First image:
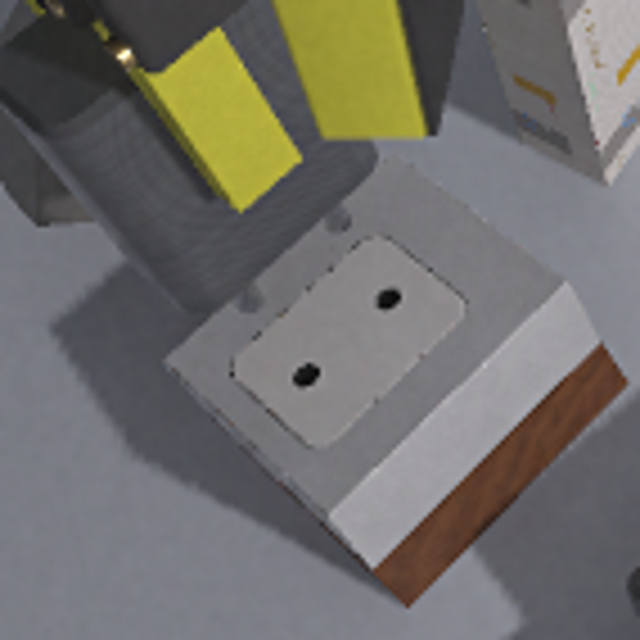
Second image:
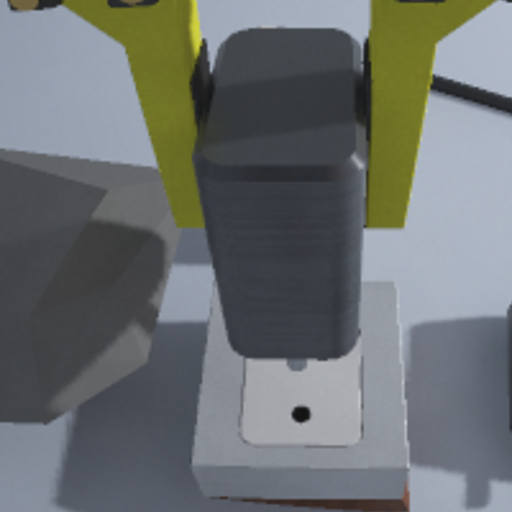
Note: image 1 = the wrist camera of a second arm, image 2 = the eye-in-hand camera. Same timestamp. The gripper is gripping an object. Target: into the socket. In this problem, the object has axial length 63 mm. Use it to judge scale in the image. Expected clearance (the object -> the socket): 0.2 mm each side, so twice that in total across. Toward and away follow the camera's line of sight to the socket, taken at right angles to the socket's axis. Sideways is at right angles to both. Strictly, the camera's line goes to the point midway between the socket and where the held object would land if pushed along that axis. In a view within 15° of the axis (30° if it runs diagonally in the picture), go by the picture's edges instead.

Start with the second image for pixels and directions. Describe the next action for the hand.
It's lined up and straight, so push it straight in.
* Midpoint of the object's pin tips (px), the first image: [297, 264]
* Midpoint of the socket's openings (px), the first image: [347, 336]
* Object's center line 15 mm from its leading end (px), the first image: [260, 212]
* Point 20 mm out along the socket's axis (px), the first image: [303, 274]
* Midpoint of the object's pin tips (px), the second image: [298, 327]
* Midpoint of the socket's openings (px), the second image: [302, 380]
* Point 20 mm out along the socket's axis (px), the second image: [299, 335]
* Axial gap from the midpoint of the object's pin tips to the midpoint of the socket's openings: 22.8 mm
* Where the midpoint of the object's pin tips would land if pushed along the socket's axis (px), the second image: [302, 379]
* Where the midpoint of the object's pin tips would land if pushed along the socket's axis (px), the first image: [348, 336]
